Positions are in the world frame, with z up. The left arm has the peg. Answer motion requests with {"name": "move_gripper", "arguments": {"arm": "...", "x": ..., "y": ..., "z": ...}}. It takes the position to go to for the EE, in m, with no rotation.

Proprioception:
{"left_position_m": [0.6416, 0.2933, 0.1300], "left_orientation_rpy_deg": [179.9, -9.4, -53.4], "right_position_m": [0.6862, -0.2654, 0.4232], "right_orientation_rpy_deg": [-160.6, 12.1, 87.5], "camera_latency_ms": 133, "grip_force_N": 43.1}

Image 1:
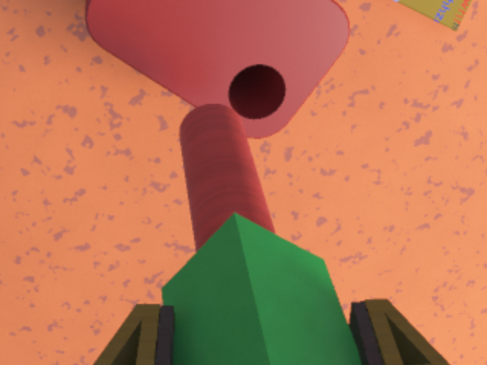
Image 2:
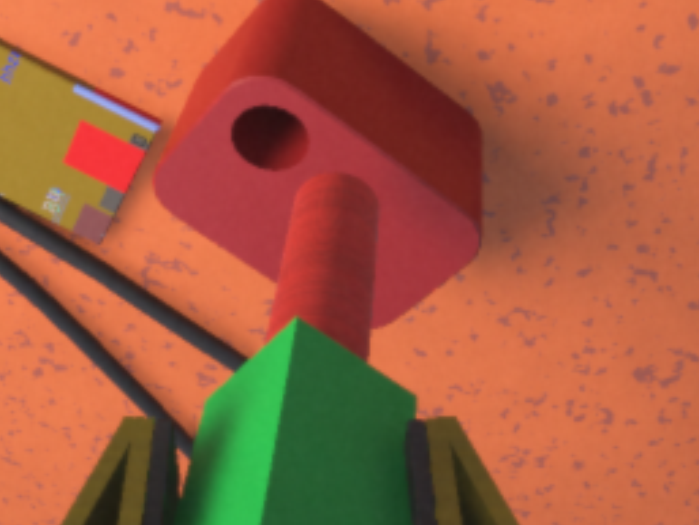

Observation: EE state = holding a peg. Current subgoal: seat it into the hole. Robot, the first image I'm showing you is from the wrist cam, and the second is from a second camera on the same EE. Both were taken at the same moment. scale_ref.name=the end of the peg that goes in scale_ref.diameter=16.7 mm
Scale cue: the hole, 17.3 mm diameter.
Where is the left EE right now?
[0.6416, 0.2933, 0.1300]
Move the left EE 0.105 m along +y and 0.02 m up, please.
{"name": "move_gripper", "arguments": {"arm": "left", "x": 0.6416, "y": 0.3983, "z": 0.1500}}
